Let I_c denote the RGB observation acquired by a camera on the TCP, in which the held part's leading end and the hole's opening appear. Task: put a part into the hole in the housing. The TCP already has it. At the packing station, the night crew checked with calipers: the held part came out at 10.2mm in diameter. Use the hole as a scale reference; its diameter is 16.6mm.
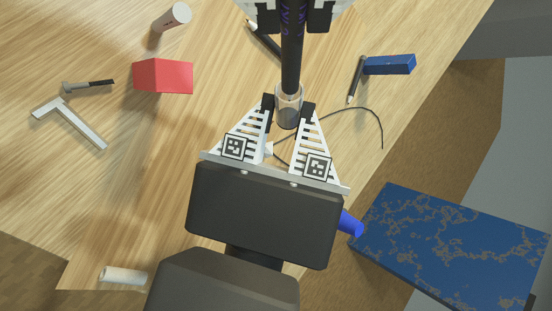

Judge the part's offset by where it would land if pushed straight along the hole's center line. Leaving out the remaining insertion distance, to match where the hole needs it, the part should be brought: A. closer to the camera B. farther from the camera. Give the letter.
B
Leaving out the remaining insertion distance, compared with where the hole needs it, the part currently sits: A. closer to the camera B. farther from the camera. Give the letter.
A
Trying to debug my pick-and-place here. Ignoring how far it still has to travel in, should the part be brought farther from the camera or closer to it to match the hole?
Farther
